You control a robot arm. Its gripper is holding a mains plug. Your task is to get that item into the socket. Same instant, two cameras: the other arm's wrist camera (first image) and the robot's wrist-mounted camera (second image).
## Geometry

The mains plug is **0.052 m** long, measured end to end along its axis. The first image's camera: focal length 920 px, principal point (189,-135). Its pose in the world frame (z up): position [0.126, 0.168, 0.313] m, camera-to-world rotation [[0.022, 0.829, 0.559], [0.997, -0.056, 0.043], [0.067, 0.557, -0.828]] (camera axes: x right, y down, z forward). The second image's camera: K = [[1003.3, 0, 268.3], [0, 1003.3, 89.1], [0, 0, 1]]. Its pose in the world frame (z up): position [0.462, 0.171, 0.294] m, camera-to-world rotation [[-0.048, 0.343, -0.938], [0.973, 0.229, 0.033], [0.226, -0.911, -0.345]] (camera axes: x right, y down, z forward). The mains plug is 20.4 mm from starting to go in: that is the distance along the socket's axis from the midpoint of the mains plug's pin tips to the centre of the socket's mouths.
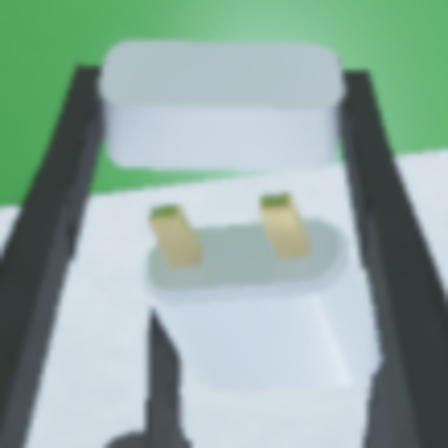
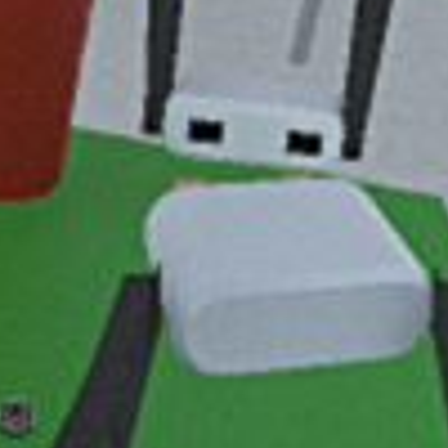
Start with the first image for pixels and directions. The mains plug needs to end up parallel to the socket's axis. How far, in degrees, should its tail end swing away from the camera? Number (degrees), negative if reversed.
1

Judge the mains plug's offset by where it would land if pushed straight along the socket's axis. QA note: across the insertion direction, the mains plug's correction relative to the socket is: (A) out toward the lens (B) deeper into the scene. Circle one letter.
A

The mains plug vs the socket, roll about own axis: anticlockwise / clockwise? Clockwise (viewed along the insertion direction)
anticlockwise

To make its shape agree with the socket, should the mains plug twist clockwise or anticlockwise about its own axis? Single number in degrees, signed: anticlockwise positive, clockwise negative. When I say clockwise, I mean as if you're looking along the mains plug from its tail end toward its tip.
-4

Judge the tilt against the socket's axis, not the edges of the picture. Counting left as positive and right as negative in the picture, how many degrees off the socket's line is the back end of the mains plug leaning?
-16°

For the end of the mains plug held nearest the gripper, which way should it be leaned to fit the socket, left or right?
left

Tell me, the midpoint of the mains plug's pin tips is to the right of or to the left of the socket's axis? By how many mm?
left, 1.4 mm

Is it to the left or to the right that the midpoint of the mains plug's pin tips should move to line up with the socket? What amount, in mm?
right, 1.4 mm
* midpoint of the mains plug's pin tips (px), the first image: (217,206)
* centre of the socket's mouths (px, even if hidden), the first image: (225,143)
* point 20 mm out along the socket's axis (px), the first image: (225,214)
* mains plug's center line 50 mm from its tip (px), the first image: (283,348)
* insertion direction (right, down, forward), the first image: [-0.02, -0.84, -0.54]
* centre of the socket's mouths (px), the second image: (254,137)
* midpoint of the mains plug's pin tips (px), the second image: (240,183)
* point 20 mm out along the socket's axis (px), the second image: (249,174)
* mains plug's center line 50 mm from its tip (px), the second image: (307,319)
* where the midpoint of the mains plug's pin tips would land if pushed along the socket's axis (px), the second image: (247,145)
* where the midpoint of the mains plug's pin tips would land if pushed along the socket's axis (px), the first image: (217,133)
